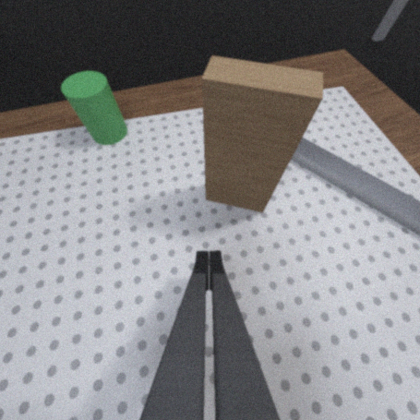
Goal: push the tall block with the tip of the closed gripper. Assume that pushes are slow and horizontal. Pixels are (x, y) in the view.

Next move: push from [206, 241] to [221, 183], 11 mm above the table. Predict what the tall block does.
It slides, and turns clockwise by about 40° (seen from above).
